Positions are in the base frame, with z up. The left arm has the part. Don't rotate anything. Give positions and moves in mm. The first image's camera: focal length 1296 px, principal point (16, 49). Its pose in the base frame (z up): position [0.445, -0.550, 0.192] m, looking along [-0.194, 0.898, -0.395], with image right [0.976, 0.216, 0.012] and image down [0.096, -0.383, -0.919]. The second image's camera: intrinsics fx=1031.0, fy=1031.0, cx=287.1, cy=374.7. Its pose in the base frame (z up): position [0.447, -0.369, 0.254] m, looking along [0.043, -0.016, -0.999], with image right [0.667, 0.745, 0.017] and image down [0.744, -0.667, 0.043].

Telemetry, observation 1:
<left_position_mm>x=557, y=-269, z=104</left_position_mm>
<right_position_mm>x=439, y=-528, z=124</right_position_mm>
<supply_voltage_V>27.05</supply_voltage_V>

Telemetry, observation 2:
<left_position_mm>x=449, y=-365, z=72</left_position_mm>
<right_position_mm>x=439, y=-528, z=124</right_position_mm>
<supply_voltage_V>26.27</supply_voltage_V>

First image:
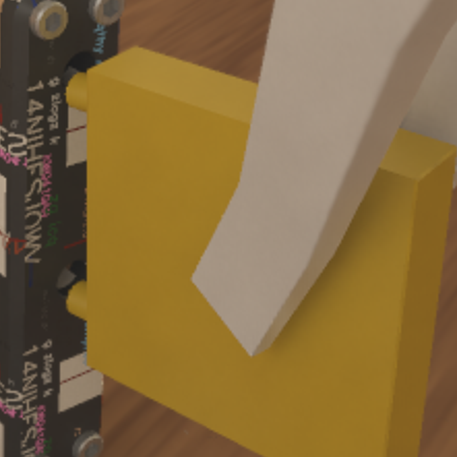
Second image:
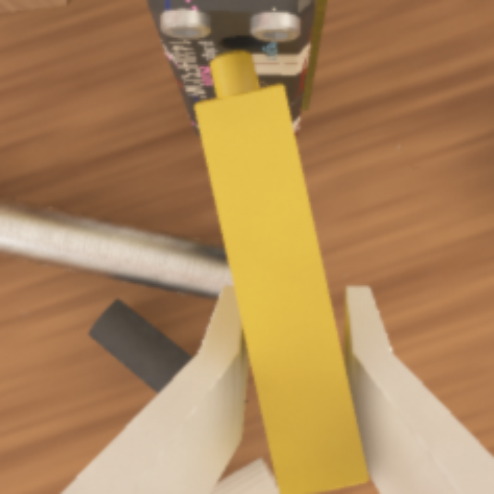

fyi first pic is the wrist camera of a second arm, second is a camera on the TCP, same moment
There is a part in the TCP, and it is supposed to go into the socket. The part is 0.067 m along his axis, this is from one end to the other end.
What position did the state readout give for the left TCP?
x=449, y=-365, z=72
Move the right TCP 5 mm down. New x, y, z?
x=439, y=-528, z=119
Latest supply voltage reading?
26.27 V
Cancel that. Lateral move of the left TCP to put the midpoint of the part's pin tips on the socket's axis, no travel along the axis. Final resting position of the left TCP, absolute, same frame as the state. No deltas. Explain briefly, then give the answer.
Now at x=449, y=-365, z=72
Move by x=1, y=1, z=2
x: 449 + 1 = 450
y: -365 + 1 = -364
z: 72 + 2 = 74
So: x=450, y=-364, z=74
